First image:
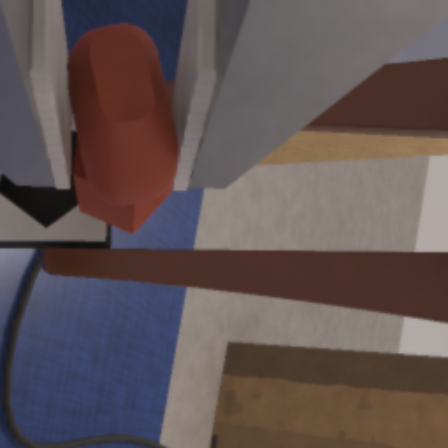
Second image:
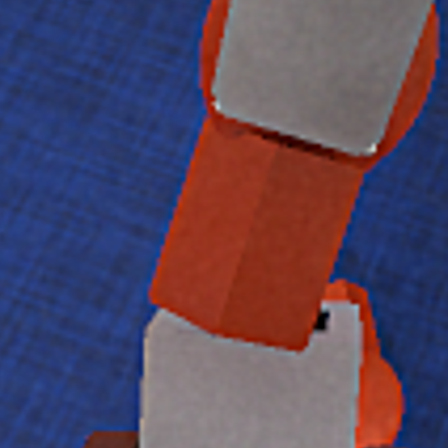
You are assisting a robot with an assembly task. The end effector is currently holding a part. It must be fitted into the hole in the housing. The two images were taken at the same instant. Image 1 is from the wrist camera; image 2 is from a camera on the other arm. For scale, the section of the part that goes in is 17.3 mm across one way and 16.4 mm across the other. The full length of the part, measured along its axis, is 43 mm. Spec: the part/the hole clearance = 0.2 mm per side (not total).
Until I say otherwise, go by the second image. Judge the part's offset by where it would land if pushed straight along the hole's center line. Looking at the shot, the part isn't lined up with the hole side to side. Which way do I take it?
Right

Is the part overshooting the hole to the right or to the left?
left
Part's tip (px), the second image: (229,323)
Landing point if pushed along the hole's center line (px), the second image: (228,342)
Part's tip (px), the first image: (122,188)

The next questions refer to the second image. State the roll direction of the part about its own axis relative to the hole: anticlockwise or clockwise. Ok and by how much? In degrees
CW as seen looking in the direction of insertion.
Anticlockwise, 13°

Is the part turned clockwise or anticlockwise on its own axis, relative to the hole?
Anticlockwise
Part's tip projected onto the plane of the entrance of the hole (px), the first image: (122,189)
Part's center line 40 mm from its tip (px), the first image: (122,87)

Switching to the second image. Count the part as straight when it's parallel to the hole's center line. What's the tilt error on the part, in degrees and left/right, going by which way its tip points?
15° left

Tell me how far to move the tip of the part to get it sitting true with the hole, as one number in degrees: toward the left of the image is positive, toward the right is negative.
-15°
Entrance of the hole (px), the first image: (45,174)

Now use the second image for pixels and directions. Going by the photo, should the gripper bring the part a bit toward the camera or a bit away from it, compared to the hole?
A bit away from the camera, 14.0 mm.

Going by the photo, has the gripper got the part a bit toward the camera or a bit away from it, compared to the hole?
A bit toward the camera, 14.0 mm.
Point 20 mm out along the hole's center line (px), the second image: (270,143)

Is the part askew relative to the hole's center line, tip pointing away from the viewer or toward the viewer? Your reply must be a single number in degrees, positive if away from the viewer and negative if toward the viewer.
-2
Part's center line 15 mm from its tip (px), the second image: (274,188)
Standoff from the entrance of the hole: 2.0 mm
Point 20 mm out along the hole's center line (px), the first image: (39,162)
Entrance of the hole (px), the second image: (260,316)

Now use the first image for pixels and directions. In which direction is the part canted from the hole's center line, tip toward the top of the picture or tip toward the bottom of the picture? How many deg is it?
Down, 14°
